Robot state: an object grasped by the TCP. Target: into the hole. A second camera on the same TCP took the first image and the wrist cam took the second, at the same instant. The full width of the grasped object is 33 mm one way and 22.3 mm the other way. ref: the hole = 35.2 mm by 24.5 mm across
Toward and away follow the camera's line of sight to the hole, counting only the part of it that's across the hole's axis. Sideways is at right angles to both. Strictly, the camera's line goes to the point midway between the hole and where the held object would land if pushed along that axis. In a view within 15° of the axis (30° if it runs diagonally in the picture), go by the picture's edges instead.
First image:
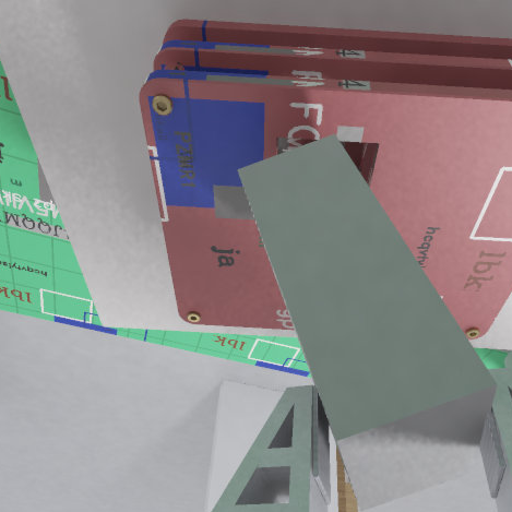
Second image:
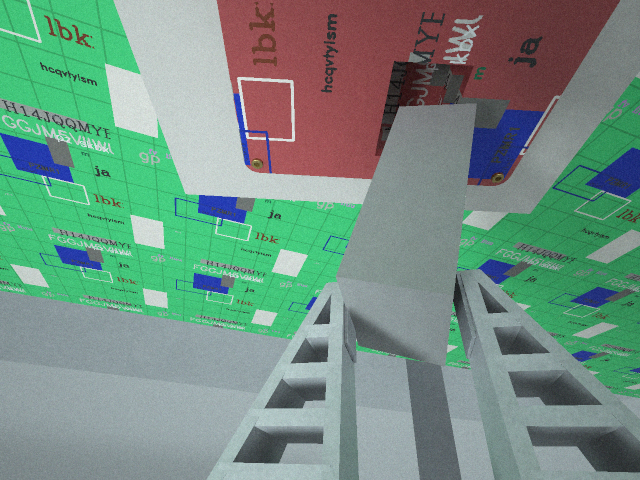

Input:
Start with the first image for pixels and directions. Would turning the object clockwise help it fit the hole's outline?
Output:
Yes.

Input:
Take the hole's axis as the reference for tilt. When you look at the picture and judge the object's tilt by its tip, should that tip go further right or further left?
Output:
The tip should go further right.

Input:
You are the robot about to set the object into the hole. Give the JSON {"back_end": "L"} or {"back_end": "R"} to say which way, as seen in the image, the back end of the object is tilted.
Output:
{"back_end": "R"}

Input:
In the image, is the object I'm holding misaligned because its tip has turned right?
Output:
No

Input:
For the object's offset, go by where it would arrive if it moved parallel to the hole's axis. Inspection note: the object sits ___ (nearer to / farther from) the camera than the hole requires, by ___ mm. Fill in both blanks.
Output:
Nearer to, 6.2 mm

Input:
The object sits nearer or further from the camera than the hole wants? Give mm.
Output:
Nearer, 6.2 mm.

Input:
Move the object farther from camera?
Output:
Yes

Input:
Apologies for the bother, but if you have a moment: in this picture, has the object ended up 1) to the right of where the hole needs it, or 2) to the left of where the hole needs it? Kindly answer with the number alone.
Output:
2

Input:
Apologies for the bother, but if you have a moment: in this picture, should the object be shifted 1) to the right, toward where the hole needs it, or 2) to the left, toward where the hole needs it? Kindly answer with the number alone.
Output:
1
